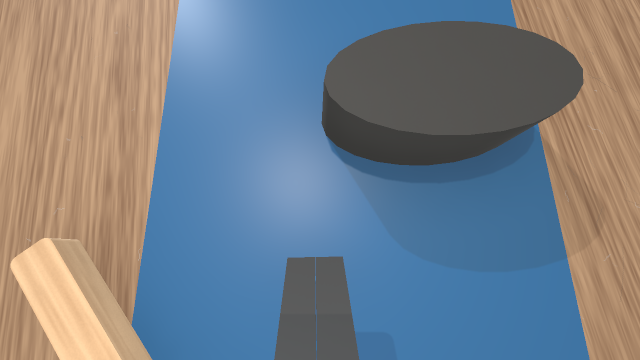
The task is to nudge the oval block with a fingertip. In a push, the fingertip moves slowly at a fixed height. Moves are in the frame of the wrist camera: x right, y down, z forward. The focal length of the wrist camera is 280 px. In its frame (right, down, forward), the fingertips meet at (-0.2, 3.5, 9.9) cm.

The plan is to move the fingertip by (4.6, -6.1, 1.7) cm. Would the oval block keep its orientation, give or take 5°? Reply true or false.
true

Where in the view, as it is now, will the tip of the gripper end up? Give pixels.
(428, 115)

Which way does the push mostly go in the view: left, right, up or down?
up
